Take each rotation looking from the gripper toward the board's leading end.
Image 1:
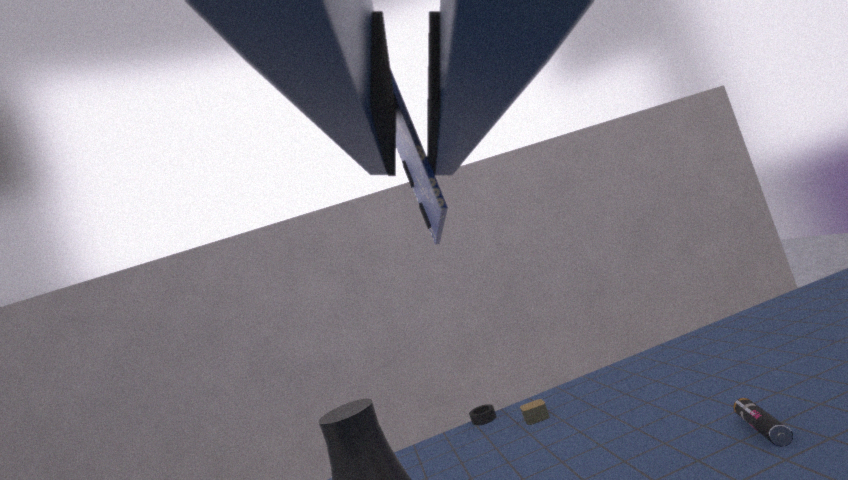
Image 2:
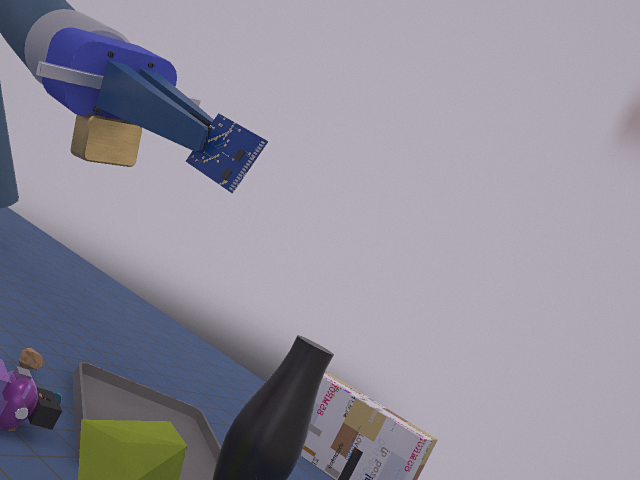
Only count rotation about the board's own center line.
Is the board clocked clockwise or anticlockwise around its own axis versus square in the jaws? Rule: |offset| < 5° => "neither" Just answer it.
anticlockwise
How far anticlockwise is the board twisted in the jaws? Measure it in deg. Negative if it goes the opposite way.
22
